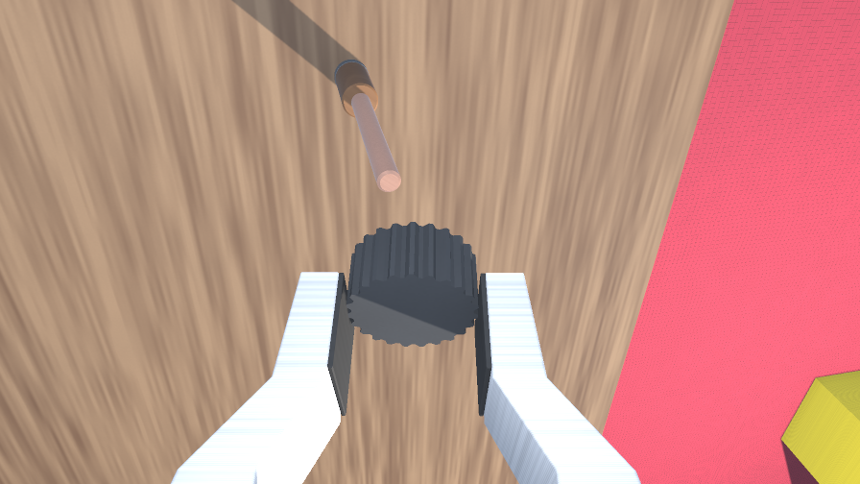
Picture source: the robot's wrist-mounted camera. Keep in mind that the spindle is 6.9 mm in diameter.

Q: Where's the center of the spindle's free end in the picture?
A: (389, 182)
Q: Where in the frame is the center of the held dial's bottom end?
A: (413, 263)
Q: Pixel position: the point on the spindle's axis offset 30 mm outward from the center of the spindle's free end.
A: (410, 241)
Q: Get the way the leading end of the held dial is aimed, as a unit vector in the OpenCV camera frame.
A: [0.00, -0.77, 0.63]
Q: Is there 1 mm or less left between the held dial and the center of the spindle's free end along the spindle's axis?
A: No
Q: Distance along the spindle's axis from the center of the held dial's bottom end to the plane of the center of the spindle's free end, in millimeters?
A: 35 mm
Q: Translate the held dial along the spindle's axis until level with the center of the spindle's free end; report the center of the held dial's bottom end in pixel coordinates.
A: (388, 190)
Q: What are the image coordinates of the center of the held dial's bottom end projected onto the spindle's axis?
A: (415, 253)
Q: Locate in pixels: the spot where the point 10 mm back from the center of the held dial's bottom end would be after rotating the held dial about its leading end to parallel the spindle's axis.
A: (423, 289)
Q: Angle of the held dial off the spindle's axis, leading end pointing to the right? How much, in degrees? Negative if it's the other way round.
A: 16
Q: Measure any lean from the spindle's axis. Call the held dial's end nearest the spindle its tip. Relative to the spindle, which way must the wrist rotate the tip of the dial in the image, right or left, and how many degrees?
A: Left, 16 degrees
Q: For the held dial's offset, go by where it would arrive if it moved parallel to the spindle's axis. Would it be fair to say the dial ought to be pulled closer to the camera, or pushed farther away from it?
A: pulled
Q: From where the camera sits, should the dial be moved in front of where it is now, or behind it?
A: in front
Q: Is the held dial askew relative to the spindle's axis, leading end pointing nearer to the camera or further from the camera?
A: Nearer
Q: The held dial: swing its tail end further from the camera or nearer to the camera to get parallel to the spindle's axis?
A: Nearer
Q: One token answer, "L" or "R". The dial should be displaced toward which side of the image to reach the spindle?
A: R
